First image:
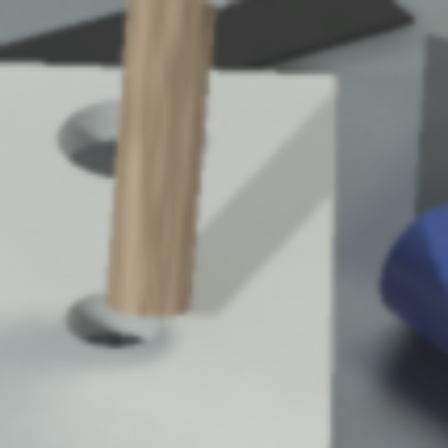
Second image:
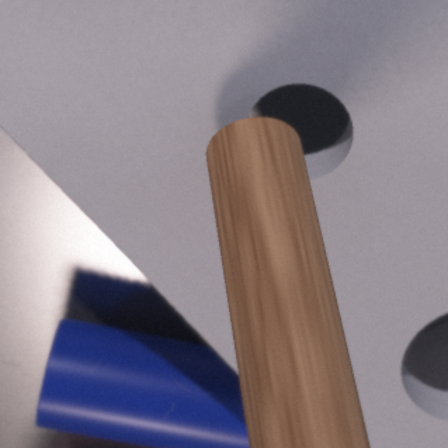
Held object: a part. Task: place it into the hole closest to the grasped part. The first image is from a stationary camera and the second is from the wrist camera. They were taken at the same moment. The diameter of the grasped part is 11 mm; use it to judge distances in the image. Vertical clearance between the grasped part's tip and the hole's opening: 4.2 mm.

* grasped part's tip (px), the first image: [147, 306]
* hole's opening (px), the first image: [114, 319]
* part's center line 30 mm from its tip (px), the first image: [166, 77]
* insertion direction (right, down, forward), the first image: [-0.03, 0.81, 0.59]
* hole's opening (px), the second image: [299, 133]
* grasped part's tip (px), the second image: [254, 151]
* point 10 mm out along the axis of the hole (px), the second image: [299, 174]
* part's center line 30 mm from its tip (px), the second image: [296, 374]
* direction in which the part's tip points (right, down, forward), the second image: [-0.21, -0.80, 0.56]
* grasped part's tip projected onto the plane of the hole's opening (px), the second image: [255, 135]
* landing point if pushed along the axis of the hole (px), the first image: [147, 332]

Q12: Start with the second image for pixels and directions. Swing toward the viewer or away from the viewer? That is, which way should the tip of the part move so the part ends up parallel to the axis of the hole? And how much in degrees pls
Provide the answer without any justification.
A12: away, 19°

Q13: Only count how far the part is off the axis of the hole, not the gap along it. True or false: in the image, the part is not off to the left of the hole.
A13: False

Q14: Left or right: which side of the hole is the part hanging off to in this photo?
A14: left

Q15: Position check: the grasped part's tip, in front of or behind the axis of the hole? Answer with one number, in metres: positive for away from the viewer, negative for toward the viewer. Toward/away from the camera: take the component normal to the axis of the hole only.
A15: +0.0006

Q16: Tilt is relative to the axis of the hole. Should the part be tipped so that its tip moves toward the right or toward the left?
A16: Its tip should move toward the right.

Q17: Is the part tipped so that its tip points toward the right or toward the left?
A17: Its tip points toward the left.

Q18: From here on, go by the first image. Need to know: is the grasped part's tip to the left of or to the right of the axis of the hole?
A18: right

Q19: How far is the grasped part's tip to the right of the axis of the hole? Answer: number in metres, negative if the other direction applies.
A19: +0.0043
